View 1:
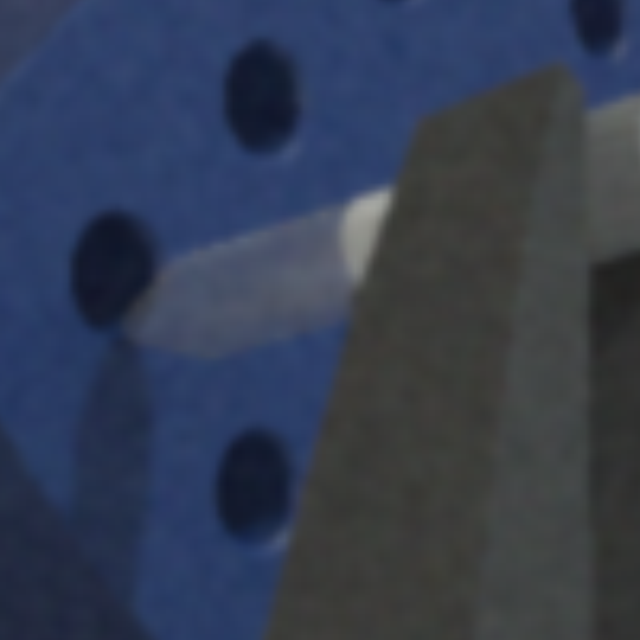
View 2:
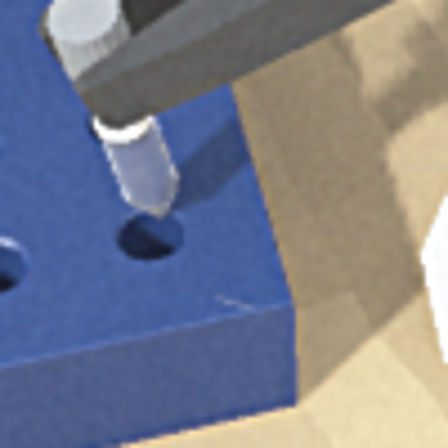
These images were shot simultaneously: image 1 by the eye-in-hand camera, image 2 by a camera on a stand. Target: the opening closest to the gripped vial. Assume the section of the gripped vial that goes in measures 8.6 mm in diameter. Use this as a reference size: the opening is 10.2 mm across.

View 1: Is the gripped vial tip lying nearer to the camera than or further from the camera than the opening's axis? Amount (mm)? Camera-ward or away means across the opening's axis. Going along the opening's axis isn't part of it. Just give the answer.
further, 0.5 mm
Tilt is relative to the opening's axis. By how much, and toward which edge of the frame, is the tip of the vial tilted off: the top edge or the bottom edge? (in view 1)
10° toward the bottom edge
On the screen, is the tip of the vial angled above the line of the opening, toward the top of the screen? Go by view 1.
No
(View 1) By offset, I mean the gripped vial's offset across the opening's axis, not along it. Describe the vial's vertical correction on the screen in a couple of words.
Move it up
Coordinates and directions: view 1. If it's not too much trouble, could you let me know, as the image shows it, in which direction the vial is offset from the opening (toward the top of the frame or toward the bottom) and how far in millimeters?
Toward the bottom of the frame, 4.2 mm
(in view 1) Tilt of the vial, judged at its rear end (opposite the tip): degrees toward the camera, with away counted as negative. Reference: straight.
-5°
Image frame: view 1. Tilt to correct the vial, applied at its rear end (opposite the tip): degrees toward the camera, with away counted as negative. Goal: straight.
5°
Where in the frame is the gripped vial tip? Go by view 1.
(130, 327)
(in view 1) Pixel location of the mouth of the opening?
(120, 278)
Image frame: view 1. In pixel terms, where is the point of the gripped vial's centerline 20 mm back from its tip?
(313, 272)
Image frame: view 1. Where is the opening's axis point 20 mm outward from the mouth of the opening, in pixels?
(293, 265)
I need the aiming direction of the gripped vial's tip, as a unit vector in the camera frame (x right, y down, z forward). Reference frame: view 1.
[-0.84, 0.25, 0.49]
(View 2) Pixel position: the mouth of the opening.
(151, 232)
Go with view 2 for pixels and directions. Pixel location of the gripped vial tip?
(161, 211)
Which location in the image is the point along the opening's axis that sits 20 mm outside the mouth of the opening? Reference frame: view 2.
(144, 148)
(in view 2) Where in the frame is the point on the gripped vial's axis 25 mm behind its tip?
(126, 123)
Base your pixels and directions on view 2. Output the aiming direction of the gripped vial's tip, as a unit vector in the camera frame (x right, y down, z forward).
[0.06, 0.67, 0.74]
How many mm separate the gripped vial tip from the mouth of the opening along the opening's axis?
0.4 mm
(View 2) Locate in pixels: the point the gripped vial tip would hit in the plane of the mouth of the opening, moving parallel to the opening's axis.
(161, 213)
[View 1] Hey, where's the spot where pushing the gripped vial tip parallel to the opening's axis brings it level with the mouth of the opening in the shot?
(127, 328)
